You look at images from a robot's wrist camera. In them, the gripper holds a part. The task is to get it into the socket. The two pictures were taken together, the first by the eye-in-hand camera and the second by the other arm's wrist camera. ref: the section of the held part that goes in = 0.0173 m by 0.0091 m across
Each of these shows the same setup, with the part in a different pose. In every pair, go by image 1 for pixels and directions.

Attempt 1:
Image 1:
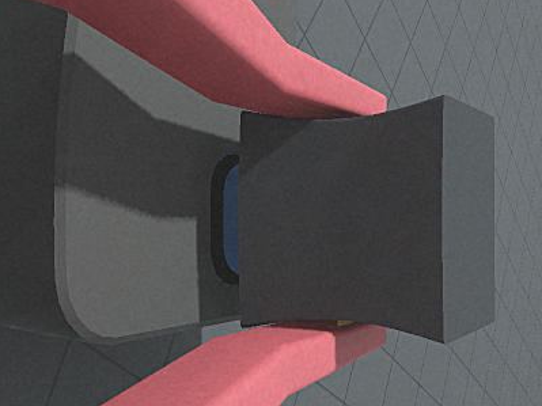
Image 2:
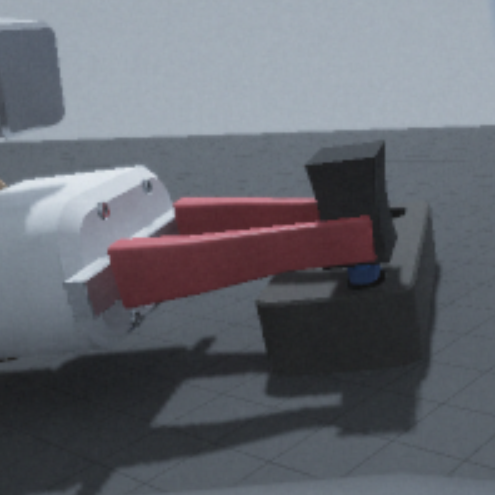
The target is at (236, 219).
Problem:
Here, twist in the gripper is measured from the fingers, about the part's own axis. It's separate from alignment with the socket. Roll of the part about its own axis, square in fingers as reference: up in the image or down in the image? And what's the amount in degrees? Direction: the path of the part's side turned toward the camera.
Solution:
0 deg
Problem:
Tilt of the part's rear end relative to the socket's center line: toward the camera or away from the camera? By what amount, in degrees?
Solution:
0 deg
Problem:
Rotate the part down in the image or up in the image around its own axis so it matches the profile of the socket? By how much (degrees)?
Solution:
0 deg
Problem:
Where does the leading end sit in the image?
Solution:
(241, 219)

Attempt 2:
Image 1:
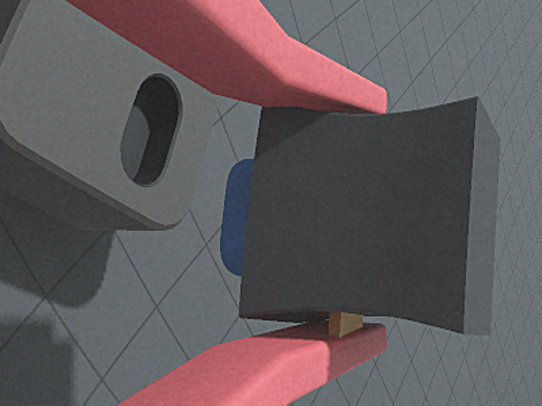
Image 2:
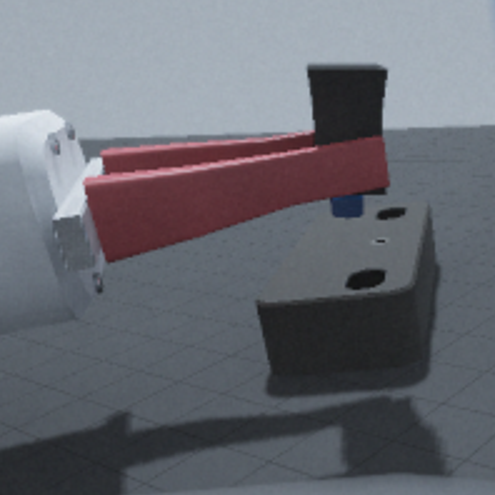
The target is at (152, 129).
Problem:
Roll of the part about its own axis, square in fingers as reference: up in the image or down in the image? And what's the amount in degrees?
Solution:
Up, 10 deg
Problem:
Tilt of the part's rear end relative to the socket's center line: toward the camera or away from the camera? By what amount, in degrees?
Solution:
Away, 8 deg
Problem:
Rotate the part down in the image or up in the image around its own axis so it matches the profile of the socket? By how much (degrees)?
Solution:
Up, 10 deg
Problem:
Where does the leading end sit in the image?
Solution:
(237, 217)
